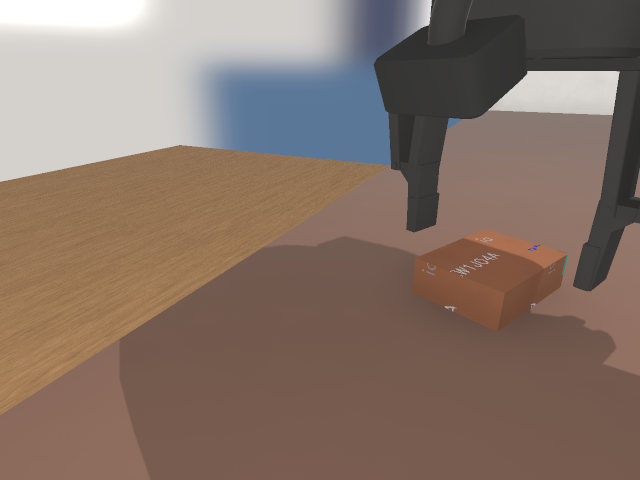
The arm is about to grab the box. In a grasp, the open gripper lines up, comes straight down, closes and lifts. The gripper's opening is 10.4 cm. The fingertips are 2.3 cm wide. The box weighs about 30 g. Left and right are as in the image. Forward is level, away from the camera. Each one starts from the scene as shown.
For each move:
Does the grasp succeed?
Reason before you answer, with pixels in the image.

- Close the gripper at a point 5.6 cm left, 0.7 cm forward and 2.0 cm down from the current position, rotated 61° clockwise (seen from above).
Open fingertips: (382, 312) and (413, 246)
Their height above the table: 0.8 cm
Way in: clear.
The fingers overlap it by 1.7 cm from their tips.
They meet a corner or a slope.
That's too steep for friction to hold.
Answer: No

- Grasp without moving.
Open fingertips: (425, 228) and (581, 279)
Their height above the table: 2.8 cm
Way in: clear.
Between the pads: nothing. They close 0.3 cm short of it.
Answer: No

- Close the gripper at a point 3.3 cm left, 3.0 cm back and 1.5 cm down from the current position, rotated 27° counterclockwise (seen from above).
Open fingertips: (366, 279) and (552, 313)
Their height above the table: 1.2 cm
Way in: clear.
The fingers overlap it by 1.2 cm from their tips.
They meet a corner or a slope.
That's too steep for friction to hold.
Answer: No
